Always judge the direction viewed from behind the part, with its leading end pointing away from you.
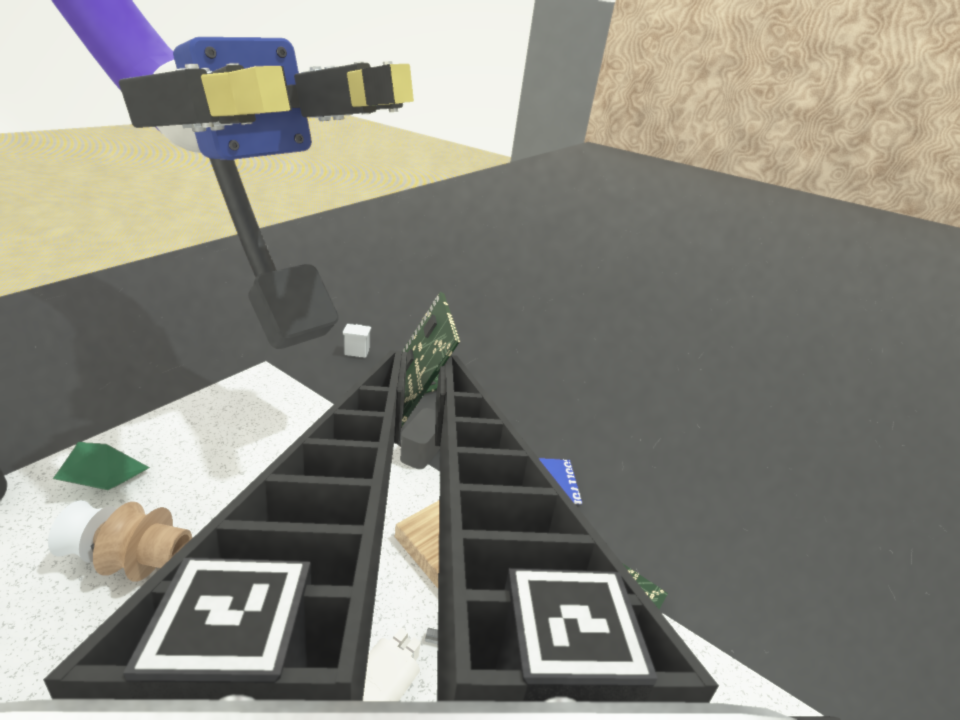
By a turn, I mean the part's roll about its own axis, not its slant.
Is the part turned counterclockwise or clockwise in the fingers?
clockwise

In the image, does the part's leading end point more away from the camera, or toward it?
away
